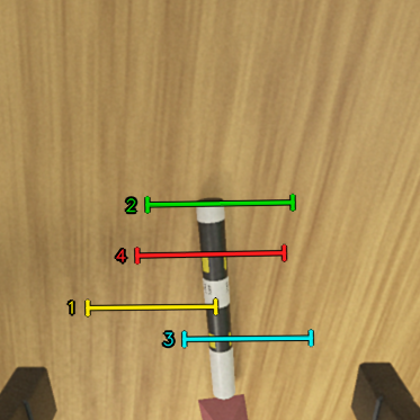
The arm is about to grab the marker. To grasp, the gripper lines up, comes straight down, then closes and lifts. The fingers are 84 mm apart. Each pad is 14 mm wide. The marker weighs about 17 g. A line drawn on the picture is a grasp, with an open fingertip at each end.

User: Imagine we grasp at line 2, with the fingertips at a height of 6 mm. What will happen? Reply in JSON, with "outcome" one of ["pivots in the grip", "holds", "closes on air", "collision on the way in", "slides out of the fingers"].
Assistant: {"outcome": "holds"}
